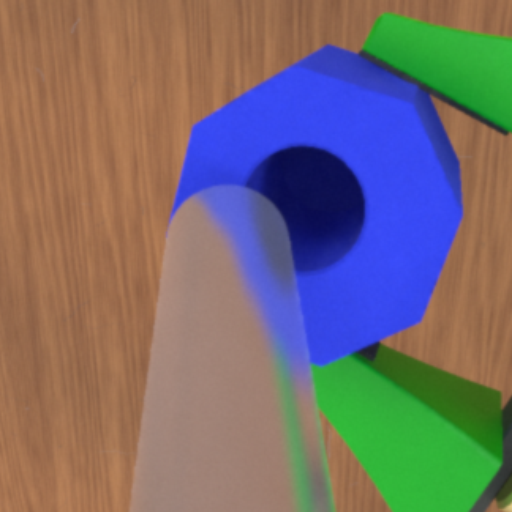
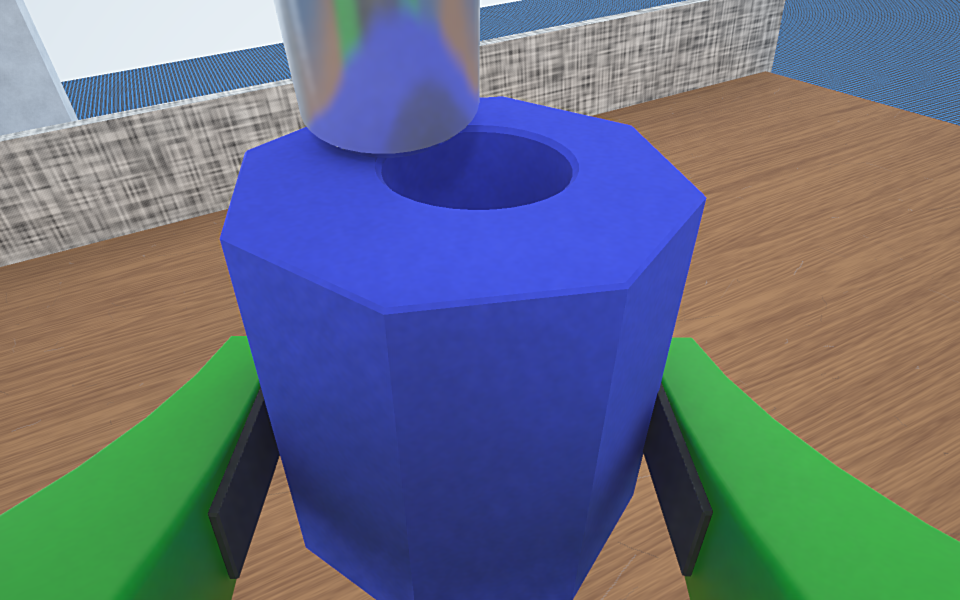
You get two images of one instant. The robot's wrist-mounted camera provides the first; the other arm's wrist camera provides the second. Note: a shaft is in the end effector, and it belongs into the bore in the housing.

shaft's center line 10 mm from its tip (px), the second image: (382, 31)
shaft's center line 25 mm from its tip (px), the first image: (228, 301)
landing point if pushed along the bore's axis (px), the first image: (229, 239)
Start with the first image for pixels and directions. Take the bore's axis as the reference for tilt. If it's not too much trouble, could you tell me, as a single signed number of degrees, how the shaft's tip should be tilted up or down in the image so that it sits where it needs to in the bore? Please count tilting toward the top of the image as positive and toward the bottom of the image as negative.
-6°
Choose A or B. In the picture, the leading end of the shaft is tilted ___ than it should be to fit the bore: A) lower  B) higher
B
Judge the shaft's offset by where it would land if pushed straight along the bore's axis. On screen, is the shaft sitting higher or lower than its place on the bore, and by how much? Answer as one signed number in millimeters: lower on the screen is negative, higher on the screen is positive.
-5 mm
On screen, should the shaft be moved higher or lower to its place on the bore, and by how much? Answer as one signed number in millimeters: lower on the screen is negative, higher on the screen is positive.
+5 mm
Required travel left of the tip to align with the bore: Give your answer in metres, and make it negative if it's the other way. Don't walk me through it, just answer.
-0.012
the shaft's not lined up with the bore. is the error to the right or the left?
to the left
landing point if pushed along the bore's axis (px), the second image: (393, 131)
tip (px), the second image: (392, 115)
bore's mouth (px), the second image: (477, 161)
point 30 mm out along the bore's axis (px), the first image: (273, 259)
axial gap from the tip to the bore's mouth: 0.002 m
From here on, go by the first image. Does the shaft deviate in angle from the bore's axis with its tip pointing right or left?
left
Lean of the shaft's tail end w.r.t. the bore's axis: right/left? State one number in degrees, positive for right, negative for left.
11
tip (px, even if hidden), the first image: (227, 241)
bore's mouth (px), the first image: (302, 211)
